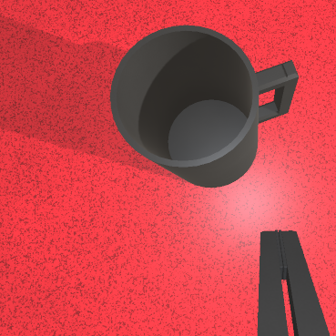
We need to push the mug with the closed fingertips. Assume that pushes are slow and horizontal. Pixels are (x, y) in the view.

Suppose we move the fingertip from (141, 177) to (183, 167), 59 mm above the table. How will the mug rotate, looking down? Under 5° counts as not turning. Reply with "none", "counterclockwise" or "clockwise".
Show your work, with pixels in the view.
In the view, it goes mostly right.
The center of mass is at (210, 124). Projected to the push's height, it's at (204, 112).
The push's line passes below the center of mass.
Pushing right, below the center of mass, turns it counterclockwise.
Answer: counterclockwise
